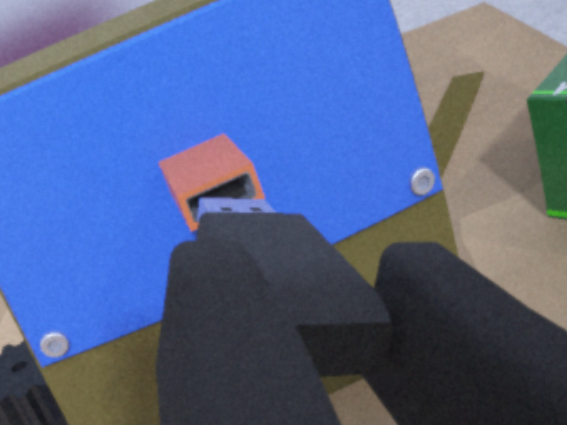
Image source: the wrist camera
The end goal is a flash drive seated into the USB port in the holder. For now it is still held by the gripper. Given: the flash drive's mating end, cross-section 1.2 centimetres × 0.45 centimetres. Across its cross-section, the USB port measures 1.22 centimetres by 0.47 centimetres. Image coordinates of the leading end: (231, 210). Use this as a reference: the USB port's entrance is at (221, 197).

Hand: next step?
Turn the flash drive 27° counterclockwise, as seen from its tail end. Then push it straight in.
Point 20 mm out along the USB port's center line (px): (250, 238)
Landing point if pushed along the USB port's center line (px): (221, 197)
